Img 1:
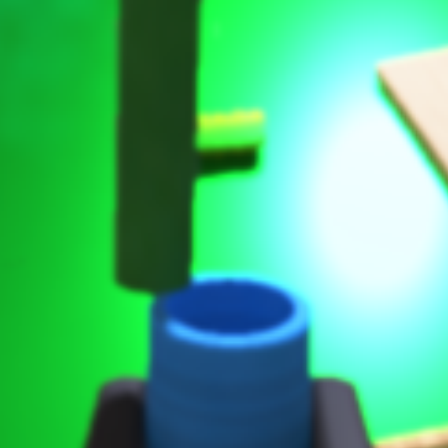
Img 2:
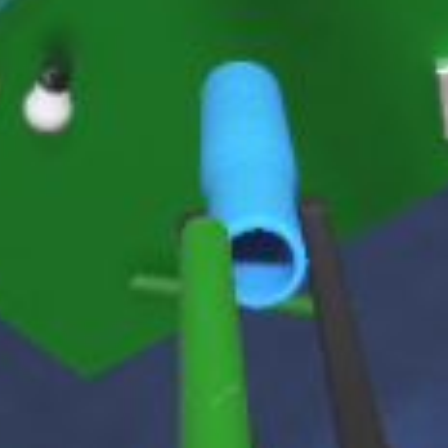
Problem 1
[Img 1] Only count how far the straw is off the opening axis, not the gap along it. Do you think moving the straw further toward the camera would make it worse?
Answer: No

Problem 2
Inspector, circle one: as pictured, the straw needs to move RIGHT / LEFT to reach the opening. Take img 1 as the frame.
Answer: Right

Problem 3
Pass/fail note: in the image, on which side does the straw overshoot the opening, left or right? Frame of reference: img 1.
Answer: Left
